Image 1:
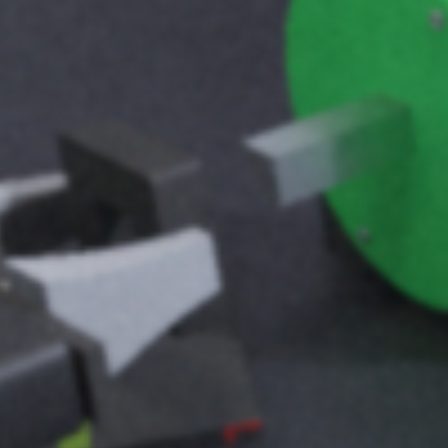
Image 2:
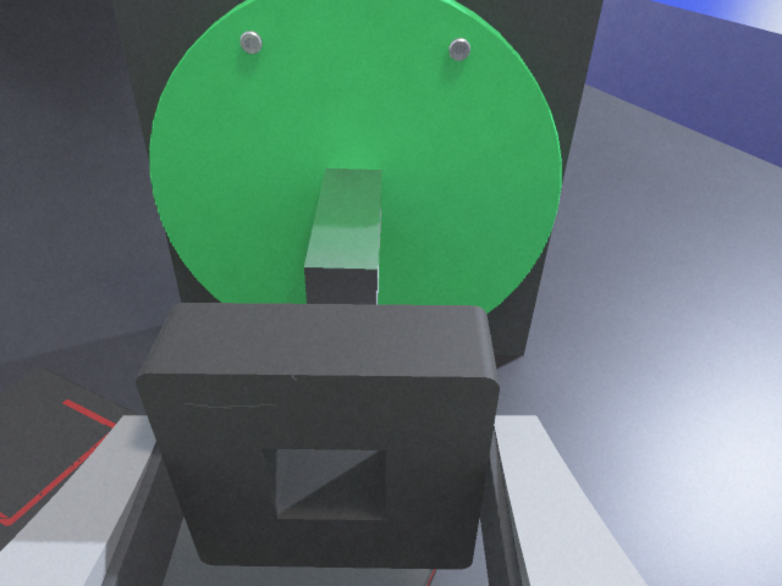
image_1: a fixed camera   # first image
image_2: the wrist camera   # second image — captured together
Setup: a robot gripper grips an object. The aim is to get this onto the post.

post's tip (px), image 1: [262, 174]
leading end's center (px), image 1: [168, 216]
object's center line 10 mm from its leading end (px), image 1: [134, 229]
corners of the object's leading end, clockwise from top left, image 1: [105, 113], [202, 159], [231, 320], [136, 269]
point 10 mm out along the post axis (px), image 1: [230, 186]
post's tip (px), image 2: [341, 297]
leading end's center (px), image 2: [336, 411]
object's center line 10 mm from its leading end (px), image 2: [330, 459]
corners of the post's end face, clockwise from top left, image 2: [304, 267], [377, 269], [376, 325], [307, 323]
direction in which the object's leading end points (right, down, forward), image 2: [0.02, -0.60, 0.80]
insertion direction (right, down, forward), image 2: [0.01, -0.60, 0.80]
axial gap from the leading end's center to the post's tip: 30.5 mm
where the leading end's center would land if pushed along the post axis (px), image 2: [348, 302]
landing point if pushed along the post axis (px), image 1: [265, 179]

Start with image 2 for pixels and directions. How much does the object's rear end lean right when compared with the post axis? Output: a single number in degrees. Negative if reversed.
-1

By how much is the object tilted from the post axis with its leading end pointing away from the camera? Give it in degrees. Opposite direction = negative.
0

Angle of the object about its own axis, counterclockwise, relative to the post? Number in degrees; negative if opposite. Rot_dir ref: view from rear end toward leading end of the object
+2
